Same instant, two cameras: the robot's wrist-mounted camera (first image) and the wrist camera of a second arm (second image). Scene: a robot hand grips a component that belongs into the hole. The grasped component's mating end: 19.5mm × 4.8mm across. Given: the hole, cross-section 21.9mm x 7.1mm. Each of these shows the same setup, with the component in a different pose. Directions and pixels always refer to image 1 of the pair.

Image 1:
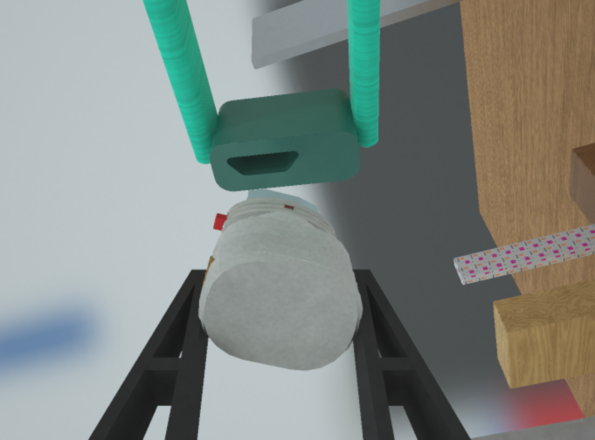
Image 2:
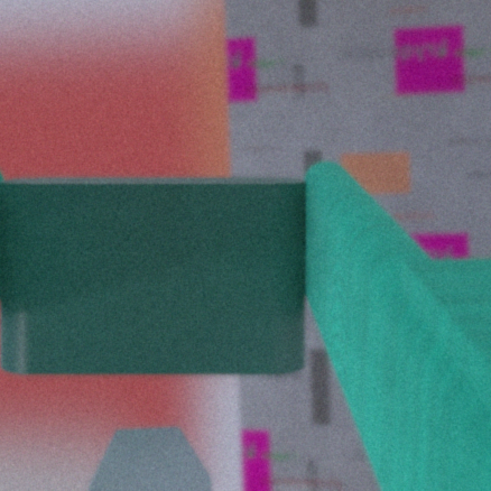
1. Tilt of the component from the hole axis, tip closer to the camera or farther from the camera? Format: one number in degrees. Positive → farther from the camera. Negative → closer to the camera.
+19

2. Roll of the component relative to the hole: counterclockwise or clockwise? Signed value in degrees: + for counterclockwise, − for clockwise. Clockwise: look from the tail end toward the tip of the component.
-21

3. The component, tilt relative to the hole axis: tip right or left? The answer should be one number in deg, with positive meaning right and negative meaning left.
0
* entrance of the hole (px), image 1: [263, 164]
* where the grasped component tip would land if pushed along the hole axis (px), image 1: [281, 173]
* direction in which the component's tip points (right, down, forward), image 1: [0.00, -0.37, 0.93]

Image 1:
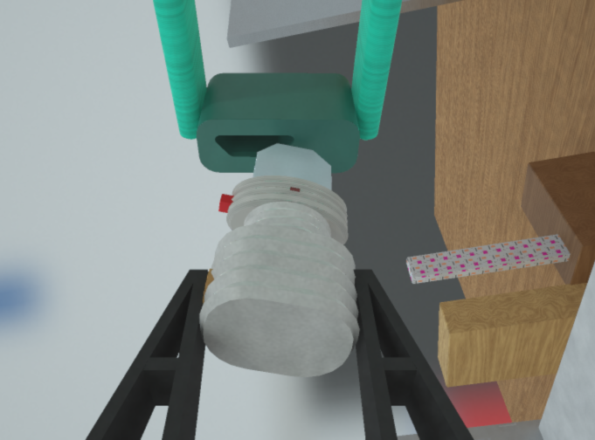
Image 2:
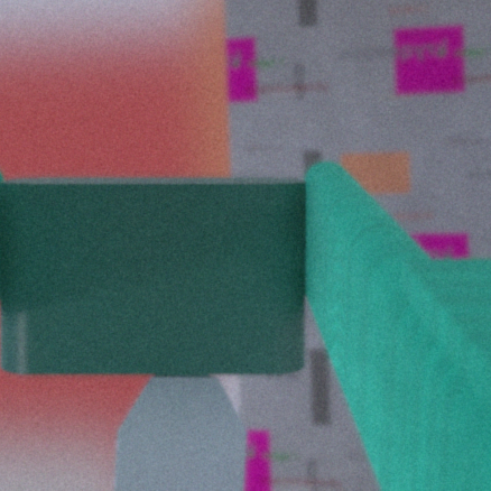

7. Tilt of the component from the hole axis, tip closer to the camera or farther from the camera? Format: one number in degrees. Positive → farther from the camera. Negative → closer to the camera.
+3

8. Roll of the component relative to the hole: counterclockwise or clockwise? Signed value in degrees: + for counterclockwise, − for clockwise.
-10

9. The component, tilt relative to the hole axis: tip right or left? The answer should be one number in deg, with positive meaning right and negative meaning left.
+3
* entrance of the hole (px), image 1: [254, 146]
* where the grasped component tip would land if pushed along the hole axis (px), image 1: [294, 145]
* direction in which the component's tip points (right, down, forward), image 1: [0.06, -0.63, 0.77]

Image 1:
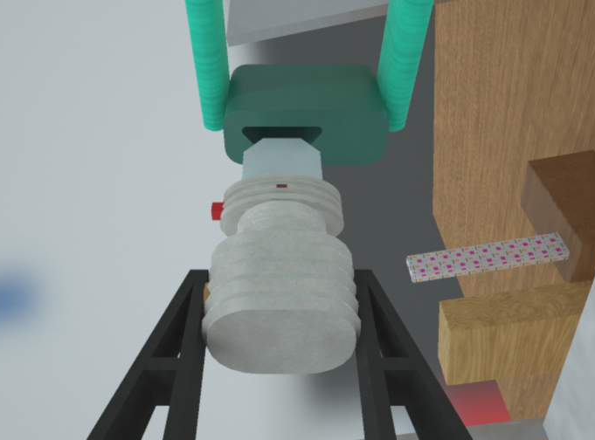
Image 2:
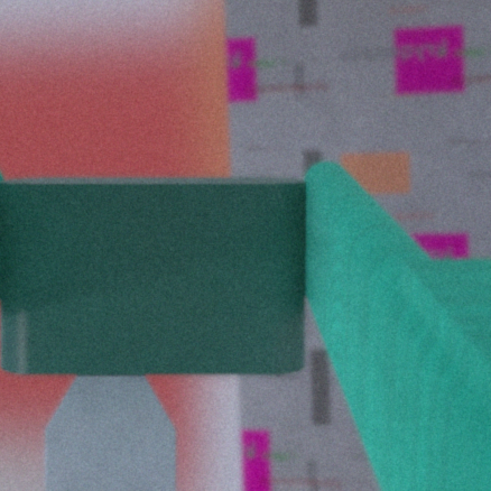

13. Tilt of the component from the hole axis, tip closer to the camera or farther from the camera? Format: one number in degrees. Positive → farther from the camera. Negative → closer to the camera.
0

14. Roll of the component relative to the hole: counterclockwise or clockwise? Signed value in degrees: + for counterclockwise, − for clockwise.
0

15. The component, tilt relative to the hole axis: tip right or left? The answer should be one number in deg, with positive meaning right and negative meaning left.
0
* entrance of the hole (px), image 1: [282, 137]
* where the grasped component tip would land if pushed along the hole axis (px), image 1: [282, 137]
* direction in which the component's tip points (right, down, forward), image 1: [0.00, -0.67, 0.74]
